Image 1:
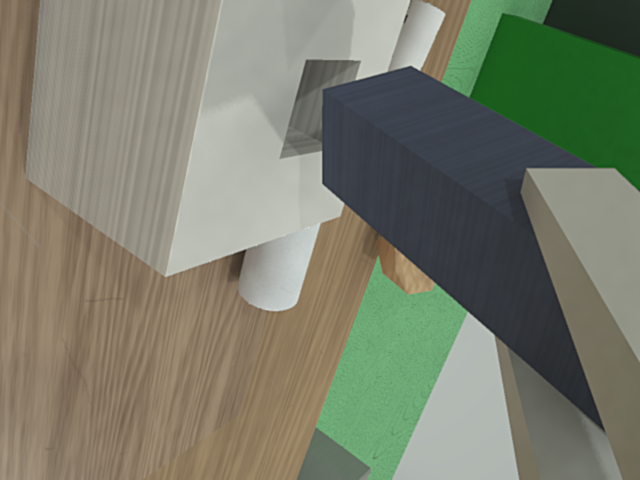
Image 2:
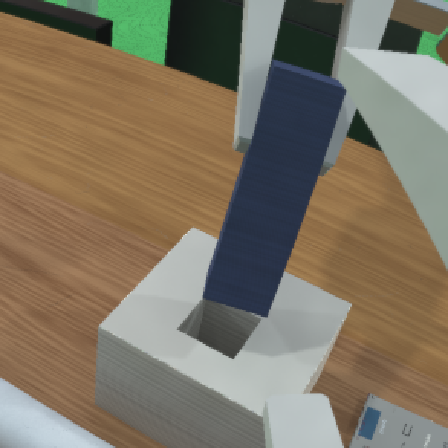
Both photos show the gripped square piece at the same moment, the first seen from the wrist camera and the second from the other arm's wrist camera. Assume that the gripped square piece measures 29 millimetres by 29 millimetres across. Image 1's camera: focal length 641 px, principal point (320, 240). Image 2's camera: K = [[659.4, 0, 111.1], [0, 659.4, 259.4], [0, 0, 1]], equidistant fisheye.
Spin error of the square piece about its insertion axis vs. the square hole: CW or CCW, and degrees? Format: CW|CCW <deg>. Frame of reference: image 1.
CCW 20
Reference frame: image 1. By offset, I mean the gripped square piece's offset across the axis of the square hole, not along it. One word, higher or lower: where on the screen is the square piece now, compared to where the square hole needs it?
higher
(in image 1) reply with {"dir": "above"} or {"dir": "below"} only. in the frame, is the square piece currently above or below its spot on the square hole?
{"dir": "above"}
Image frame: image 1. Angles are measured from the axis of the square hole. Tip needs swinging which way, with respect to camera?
Toward the camera.
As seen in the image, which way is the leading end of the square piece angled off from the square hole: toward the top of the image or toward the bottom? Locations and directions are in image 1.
top
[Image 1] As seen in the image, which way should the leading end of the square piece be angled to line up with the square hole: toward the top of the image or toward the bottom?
bottom
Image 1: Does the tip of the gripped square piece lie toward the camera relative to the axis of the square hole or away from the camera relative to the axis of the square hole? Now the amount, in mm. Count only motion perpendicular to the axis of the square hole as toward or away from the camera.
5.0 mm toward
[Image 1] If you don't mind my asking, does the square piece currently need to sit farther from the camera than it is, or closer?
farther
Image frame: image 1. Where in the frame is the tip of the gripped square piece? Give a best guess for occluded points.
(365, 125)
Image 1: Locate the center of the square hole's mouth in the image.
(321, 108)
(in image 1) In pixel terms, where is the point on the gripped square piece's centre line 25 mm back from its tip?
(422, 165)
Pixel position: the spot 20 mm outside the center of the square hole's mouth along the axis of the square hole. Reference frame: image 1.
(375, 133)
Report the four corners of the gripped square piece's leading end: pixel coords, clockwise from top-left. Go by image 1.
(322, 89), (410, 65), (402, 156), (321, 183)
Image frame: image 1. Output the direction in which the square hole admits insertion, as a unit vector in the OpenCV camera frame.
[-0.78, -0.46, 0.43]
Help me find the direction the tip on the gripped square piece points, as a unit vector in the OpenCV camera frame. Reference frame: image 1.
[-0.53, -0.52, 0.67]
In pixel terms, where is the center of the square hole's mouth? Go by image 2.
(220, 324)
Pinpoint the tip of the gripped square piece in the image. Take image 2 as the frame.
(236, 293)
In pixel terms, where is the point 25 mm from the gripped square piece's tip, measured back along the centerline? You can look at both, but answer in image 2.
(253, 243)
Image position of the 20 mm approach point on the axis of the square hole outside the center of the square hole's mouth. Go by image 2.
(227, 294)
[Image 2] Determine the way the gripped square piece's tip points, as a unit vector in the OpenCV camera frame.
[-0.22, 0.88, 0.43]
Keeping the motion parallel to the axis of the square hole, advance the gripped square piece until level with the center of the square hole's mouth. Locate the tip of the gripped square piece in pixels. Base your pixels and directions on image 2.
(228, 320)
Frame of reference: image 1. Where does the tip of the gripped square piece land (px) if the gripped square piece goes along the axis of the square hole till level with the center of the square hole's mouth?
(314, 101)
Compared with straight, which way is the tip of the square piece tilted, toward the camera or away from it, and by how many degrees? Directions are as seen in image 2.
Toward the camera, 20°
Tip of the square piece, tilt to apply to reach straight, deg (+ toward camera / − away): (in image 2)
-20°
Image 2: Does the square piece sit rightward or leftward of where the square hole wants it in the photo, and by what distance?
Rightward, 3.5 mm
